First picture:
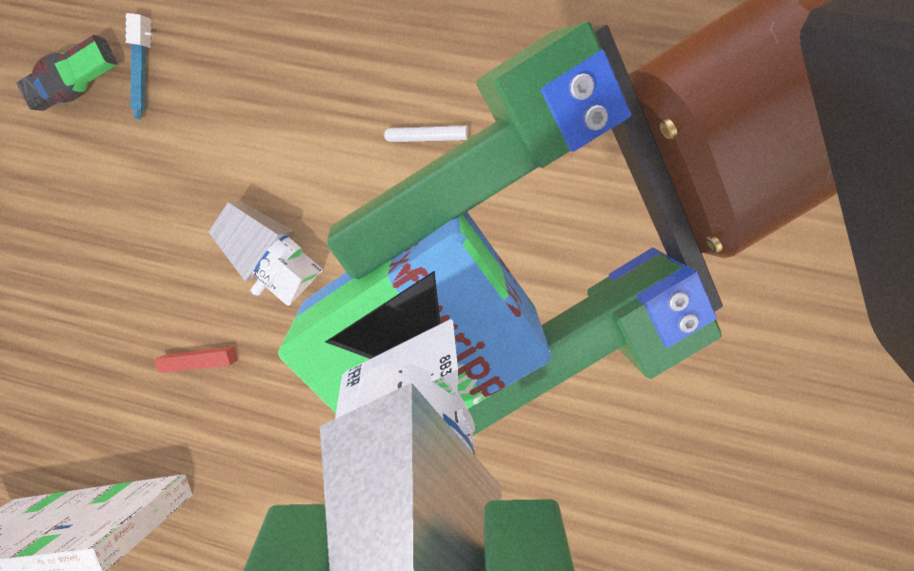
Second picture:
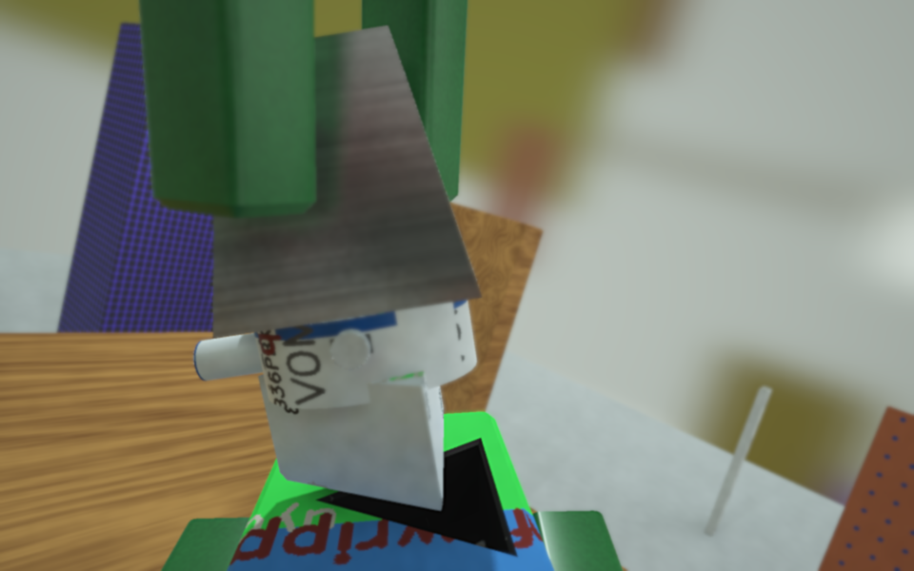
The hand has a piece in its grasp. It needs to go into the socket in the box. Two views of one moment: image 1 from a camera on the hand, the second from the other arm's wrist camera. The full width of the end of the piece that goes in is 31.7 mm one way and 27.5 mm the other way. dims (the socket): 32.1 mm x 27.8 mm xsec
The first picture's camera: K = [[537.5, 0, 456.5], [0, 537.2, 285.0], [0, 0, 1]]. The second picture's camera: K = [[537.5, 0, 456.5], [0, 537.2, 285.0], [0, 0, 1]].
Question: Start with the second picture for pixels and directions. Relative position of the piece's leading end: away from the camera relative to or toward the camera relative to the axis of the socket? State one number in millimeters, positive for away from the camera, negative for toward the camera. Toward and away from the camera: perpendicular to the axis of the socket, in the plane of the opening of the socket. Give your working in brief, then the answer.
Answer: The second picture: tip at (390, 464), socket at (436, 490)
The first picture: tip at (416, 368), socket at (402, 335)
Let g be the gap along the axis, d the offset away from the second picture's camera, and s the offset to the right in the second picture
s ≈ -7.6 mm
In the second picture it looks 4.4 mm out along the axis: 0.84 g + 0.54 d + 0.03 s = 4.4
In the first picture it looks 4.5 mm across the axis (right is positive): -0.73 d - 0.68 s = 4.5
Solving: g = 4.9 mm, d = 0.9 mm
Final answer: 0.9

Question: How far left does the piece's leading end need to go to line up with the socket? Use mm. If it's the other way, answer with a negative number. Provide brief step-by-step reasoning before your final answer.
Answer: Tip at (390, 464), socket at (436, 490)
Gap along the axis ≈ 4.8 mm
Pushed straight in, it lands at (391, 490)
Its miss has a component of 45.4 px left
Scale that way ≈ 5.98 px/mm
Offset = 45.4 / 5.98 = 7.6 mm
Final answer: -7.6

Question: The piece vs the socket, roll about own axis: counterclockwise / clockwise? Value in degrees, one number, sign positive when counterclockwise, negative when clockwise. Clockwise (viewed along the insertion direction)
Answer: -5

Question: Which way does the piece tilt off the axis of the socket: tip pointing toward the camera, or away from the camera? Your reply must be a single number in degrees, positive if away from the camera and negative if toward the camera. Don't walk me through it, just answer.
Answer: -2

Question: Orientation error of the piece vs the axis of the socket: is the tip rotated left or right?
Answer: Right

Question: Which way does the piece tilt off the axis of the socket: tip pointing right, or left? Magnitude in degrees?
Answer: Right, 7°

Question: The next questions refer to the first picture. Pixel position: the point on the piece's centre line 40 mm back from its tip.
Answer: (417, 509)

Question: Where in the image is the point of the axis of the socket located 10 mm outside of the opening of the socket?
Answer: (399, 357)

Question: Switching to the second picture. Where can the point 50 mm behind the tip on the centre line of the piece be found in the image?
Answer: (333, 160)

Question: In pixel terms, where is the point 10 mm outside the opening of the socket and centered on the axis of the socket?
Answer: (435, 435)

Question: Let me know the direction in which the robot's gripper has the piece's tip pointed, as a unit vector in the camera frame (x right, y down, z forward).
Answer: [0.15, 0.97, 0.18]

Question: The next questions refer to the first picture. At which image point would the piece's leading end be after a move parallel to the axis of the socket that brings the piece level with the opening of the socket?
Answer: (416, 357)
